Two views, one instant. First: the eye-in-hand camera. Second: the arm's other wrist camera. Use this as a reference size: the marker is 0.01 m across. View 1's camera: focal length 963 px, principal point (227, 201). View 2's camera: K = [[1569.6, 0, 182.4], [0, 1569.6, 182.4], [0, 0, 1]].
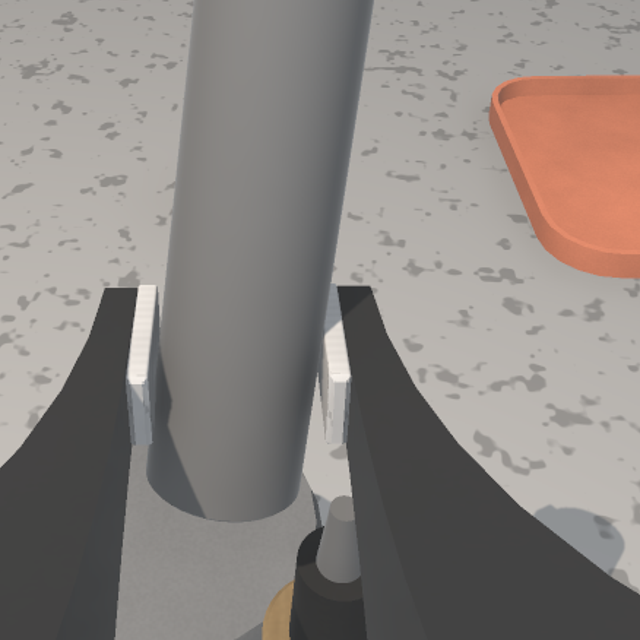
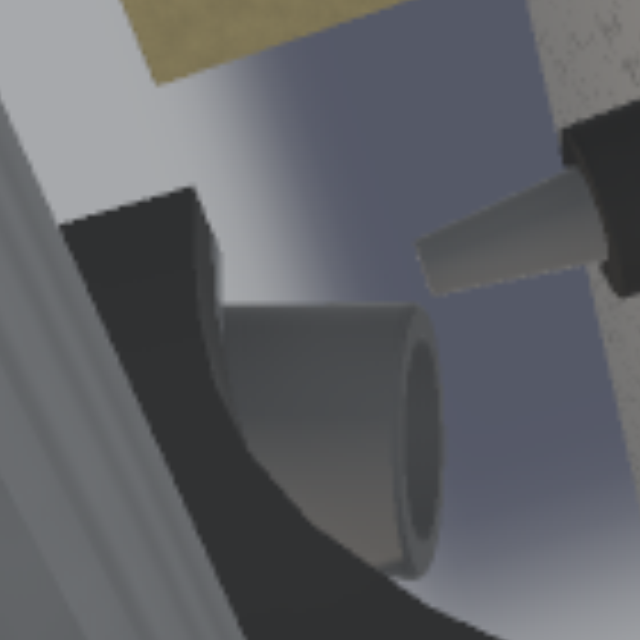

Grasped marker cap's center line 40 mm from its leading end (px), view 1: (274, 70)
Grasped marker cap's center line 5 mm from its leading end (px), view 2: (334, 437)
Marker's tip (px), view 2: (422, 268)
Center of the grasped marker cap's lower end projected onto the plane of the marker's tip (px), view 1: (223, 495)
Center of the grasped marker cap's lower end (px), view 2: (423, 439)
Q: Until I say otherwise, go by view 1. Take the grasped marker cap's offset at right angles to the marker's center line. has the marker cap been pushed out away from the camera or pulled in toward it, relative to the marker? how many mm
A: pushed out away from the camera, 0.8 mm
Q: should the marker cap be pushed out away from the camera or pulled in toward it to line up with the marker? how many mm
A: pulled in toward the camera, 0.8 mm
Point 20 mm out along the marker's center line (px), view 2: (50, 390)
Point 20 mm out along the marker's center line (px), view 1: (358, 361)
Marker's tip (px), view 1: (345, 508)
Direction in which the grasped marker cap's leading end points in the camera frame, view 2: [0.95, -0.03, -0.32]
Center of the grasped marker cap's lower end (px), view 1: (222, 477)
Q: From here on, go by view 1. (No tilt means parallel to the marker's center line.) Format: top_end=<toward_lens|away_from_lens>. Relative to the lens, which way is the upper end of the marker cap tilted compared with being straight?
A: top_end=away_from_lens
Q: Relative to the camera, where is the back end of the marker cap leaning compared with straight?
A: Away from the camera
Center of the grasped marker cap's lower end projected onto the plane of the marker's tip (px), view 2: (470, 424)
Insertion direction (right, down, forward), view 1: [0.01, 0.81, 0.58]
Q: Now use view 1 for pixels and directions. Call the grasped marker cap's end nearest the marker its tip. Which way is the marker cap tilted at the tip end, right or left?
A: Left
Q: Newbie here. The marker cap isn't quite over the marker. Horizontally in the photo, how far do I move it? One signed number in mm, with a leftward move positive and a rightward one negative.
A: -12.0 mm
